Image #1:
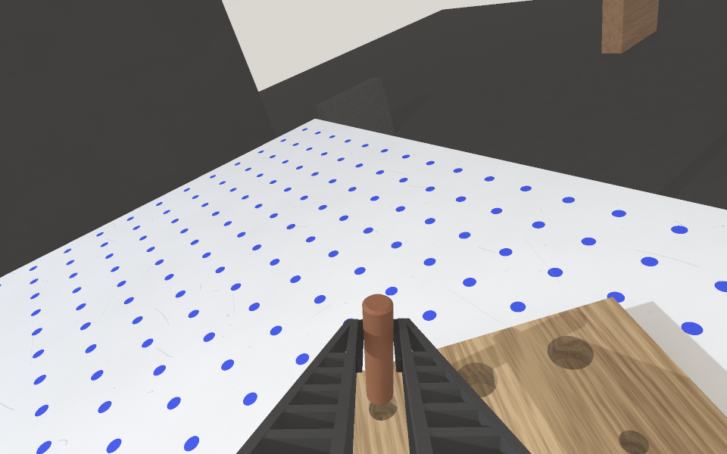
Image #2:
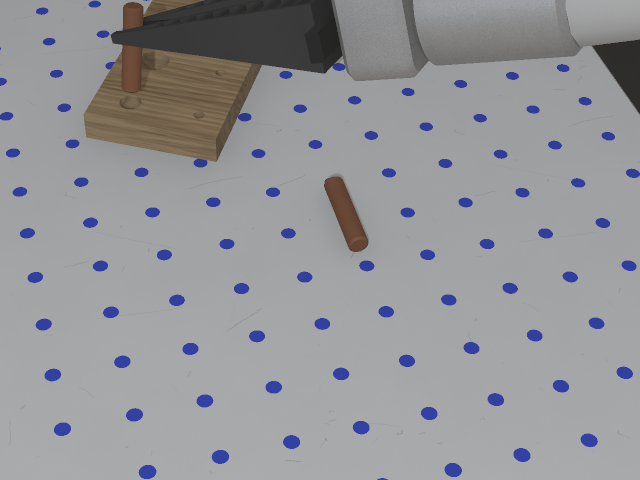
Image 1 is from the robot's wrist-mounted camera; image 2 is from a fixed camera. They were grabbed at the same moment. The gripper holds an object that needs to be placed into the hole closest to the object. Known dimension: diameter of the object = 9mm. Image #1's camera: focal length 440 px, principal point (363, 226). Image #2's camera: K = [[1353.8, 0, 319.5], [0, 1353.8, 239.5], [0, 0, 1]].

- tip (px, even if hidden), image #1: (379, 395)
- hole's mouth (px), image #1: (383, 406)
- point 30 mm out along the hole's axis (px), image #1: (359, 349)
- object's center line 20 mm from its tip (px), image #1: (378, 353)
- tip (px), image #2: (131, 89)
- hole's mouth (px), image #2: (130, 102)
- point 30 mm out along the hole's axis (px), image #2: (125, 49)
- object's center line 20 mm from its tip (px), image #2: (132, 49)
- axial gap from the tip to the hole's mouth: 7.3 mm
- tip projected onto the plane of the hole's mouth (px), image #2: (132, 102)
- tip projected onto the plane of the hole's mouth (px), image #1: (385, 407)

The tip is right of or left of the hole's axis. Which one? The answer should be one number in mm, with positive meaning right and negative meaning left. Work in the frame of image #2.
+0.8

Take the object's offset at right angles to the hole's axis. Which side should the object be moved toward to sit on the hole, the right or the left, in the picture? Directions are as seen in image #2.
left

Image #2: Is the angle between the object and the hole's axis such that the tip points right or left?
left

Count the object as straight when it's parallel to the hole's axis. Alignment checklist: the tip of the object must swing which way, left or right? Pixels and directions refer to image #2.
right

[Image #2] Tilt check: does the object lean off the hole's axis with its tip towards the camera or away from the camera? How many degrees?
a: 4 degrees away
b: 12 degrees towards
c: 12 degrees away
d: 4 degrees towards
b

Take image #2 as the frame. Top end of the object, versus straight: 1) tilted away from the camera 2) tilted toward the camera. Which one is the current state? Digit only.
1
